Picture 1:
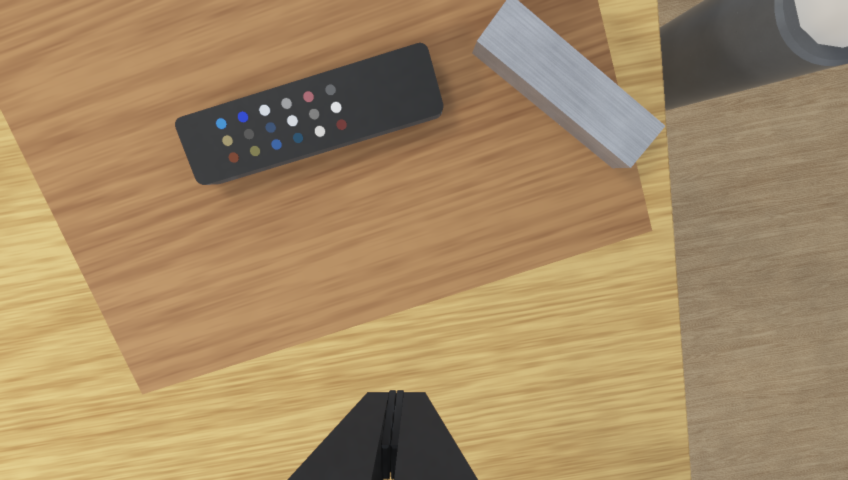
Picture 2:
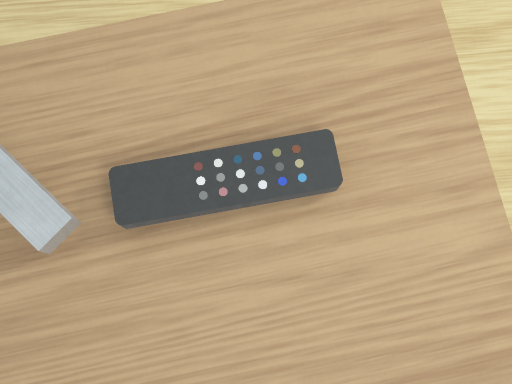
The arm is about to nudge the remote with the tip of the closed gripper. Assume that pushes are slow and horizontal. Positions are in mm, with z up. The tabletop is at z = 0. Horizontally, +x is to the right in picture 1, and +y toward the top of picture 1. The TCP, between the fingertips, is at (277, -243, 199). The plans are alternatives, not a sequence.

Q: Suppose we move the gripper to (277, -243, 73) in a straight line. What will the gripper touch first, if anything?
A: Nothing

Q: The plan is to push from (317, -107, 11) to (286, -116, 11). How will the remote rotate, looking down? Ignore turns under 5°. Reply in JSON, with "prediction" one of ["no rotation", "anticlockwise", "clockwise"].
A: {"prediction": "no rotation"}
